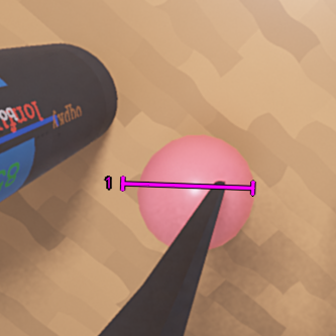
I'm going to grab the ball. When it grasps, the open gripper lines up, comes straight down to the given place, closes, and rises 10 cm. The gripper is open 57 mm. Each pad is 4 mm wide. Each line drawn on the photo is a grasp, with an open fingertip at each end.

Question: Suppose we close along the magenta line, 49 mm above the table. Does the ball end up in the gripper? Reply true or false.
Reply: false
